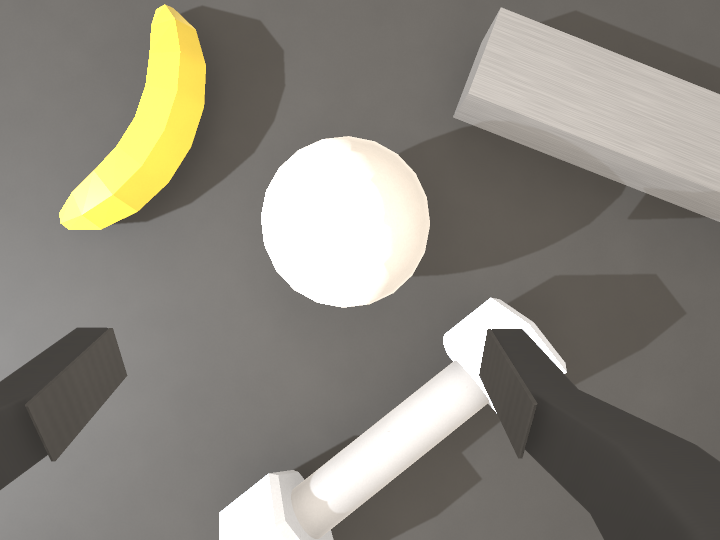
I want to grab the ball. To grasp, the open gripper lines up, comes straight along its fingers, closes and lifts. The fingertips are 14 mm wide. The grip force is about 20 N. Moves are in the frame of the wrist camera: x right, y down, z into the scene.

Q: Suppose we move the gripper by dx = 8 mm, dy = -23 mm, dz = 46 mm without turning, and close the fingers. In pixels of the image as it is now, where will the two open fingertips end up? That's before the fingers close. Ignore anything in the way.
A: (224, 262) and (462, 263)

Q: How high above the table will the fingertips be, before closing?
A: 63 mm

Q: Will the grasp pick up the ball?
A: No.

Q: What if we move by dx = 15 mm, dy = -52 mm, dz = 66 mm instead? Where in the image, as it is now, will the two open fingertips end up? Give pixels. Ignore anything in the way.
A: (259, 194) and (467, 196)

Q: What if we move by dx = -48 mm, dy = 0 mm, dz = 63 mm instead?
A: (106, 317) and (318, 318)

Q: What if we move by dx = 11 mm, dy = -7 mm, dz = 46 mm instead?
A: (232, 304) and (469, 305)
